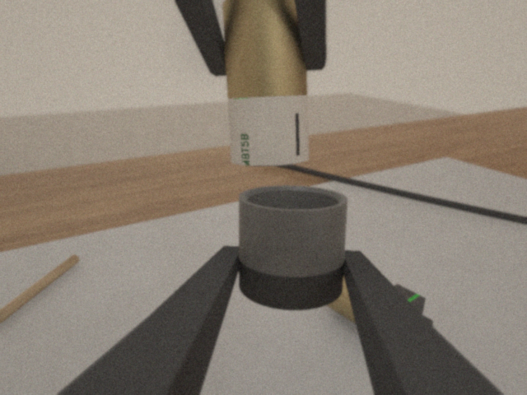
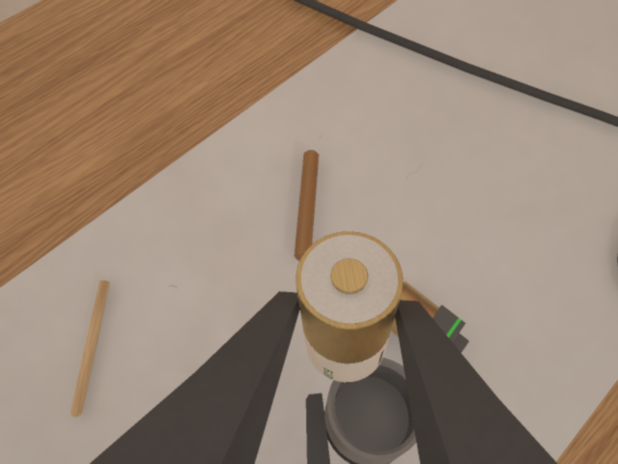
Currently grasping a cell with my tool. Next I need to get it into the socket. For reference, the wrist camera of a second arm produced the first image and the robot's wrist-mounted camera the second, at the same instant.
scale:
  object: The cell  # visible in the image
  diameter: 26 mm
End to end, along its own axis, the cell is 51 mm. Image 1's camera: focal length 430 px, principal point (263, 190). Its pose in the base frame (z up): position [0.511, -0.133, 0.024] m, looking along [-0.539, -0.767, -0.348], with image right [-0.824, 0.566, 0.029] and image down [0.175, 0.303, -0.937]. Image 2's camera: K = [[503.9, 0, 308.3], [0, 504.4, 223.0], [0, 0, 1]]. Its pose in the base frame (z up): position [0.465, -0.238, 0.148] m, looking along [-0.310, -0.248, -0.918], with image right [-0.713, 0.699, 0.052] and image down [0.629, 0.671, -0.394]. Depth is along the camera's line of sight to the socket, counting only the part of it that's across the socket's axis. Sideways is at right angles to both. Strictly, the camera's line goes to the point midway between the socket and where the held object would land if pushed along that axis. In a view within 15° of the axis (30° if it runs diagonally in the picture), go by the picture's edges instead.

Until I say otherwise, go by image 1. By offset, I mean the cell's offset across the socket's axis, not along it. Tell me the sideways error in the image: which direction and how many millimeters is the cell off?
Left, 7.4 mm

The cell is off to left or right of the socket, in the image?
Left

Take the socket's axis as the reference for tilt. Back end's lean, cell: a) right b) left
b

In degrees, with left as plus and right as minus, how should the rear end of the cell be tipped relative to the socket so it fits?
-3°

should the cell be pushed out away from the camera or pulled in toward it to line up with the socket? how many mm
pulled in toward the camera, 19.6 mm

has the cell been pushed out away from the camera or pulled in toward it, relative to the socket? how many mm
pushed out away from the camera, 19.6 mm
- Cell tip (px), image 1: (269, 160)
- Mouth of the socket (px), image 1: (292, 196)
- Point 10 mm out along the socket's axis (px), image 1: (293, 162)
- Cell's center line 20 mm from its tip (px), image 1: (267, 100)
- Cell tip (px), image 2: (345, 341)
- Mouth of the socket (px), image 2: (376, 405)
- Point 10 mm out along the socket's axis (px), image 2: (380, 399)
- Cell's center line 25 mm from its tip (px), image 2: (347, 314)
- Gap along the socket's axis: 7.5 mm
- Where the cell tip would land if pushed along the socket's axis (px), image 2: (343, 348)
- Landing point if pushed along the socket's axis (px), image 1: (269, 182)

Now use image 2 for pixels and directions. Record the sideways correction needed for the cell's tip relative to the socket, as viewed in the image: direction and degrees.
Left, 3°

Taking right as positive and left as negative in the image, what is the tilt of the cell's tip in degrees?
3°
